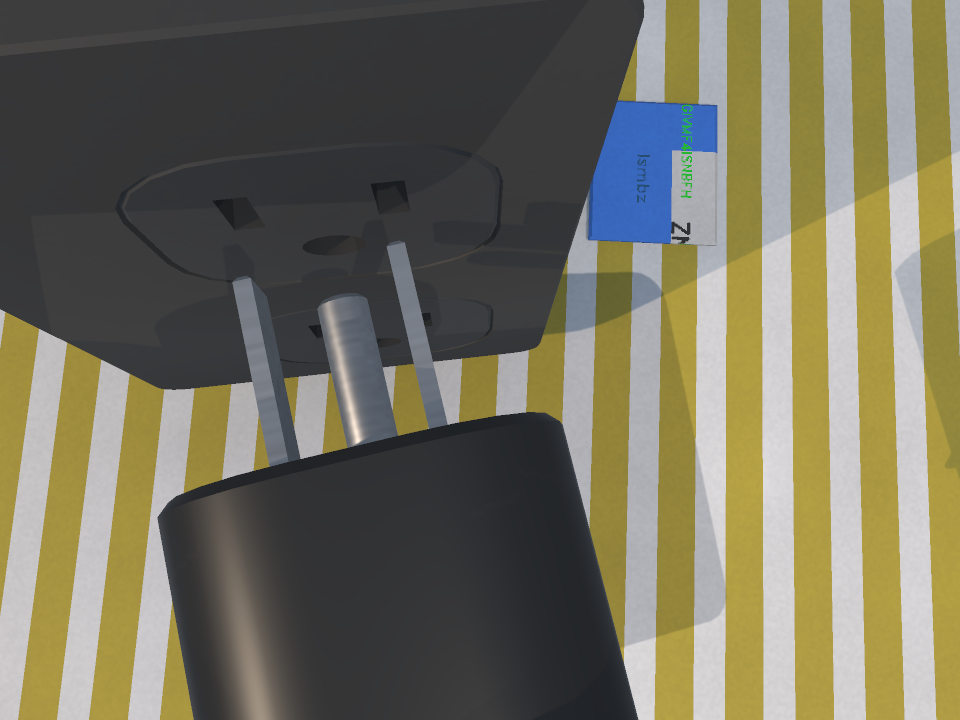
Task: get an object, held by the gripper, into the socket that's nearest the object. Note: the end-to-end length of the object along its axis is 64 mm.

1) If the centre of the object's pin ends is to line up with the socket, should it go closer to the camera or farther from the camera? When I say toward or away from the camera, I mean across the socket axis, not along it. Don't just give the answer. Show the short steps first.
Tip at [332, 283], socket at [325, 225]
Gap along the axis ≈ 5.1 mm
Pushed straight in, it lands at [327, 229]
Its miss has a component of 3.4 px farther from the camera
Scale that way ≈ 3.69 px/mm
Offset = 3.4 / 3.69 = 0.9 mm
So: Closer

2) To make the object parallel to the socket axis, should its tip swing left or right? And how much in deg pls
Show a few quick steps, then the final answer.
Tip at [332, 283]
30 mm back along its center line: [407, 621]
If it were straight, that would be at [363, 629]
The difference has a component of 44.3 px right
At about 12.06 px/mm, that's 44.3 / 12.06 = 3.7 mm
Its back end leans asin(3.7 / 30) = 7° that way, so its tip points left
So: Right, 7 degrees

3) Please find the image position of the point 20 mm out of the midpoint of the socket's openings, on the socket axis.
[344, 449]

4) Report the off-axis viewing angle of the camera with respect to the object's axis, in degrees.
74 degrees

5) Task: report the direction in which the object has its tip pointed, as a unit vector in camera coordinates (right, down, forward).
[-0.23, -0.96, 0.17]
